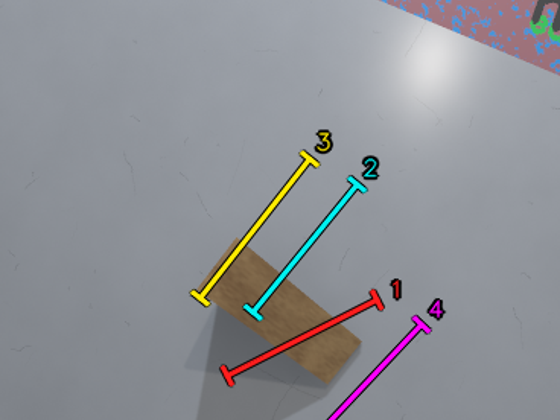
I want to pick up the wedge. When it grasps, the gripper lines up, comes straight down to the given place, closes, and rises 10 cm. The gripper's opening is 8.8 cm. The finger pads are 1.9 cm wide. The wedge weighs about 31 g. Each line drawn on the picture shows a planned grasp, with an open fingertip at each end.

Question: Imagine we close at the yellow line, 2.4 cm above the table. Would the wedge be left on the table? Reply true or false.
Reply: false
